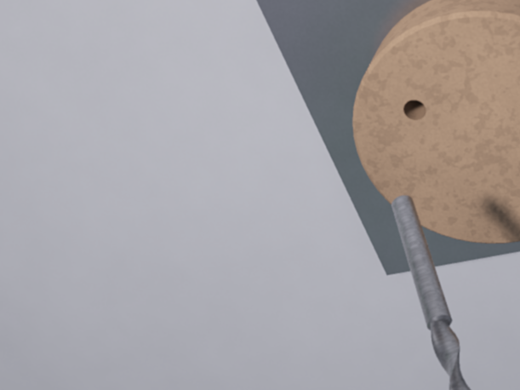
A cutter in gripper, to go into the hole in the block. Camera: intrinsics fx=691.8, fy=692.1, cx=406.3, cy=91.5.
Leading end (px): (401, 201)
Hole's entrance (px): (414, 110)
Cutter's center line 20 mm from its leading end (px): (424, 274)
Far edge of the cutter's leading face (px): (399, 207)
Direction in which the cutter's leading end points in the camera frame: [-0.23, -0.59, 0.77]
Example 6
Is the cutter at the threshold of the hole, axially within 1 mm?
No
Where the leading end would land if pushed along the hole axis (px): (430, 107)
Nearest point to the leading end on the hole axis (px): (382, 203)
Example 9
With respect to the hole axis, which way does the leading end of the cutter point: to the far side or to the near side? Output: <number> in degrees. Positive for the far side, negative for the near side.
-4.4
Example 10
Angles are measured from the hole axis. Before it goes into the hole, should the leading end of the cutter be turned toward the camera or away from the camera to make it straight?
away
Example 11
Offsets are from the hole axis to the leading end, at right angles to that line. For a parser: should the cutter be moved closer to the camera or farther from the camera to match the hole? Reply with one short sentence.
It should be moved farther from the camera.
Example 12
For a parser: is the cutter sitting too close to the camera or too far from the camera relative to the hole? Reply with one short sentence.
It is too close to the camera.
